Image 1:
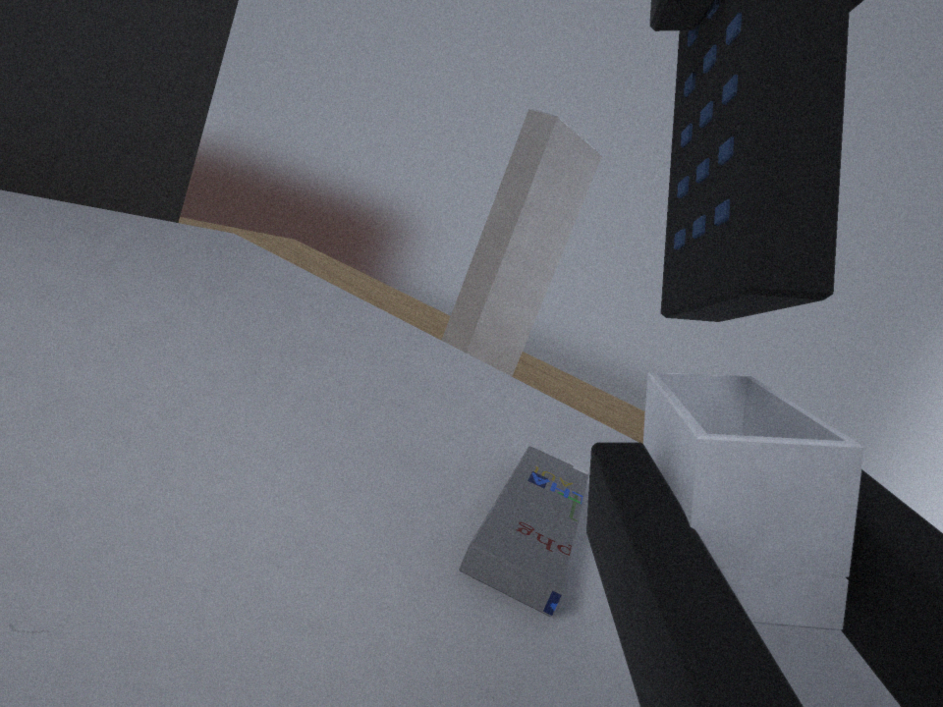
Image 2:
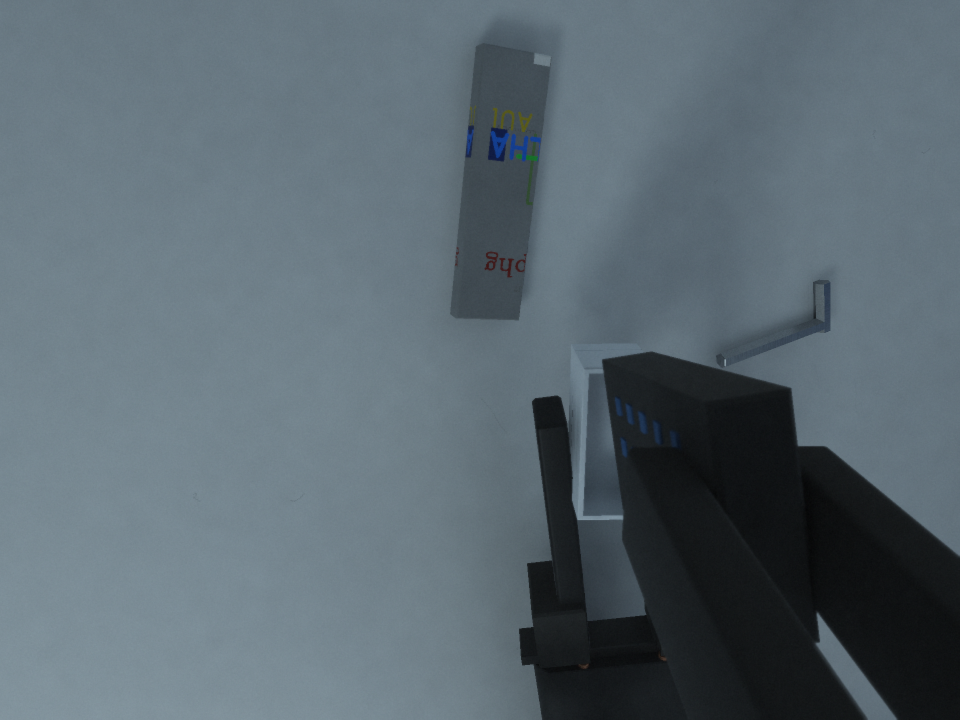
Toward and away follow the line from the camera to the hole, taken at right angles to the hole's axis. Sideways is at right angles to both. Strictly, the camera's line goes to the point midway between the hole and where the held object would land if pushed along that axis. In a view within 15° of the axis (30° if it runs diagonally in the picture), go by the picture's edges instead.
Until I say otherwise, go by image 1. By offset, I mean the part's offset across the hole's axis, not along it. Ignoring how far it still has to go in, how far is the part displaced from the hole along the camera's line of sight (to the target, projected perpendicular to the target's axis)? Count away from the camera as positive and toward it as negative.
+13 mm
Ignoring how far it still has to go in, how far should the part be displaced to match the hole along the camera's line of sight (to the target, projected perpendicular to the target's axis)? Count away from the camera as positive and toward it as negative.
-13 mm
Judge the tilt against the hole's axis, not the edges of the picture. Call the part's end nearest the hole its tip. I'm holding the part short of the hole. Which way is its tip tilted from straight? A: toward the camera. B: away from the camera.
A
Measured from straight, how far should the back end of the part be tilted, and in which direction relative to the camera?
11°, toward the camera
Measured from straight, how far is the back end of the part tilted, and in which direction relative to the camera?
11°, away from the camera
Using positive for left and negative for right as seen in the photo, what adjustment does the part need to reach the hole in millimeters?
-1 mm
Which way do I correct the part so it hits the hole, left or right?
right
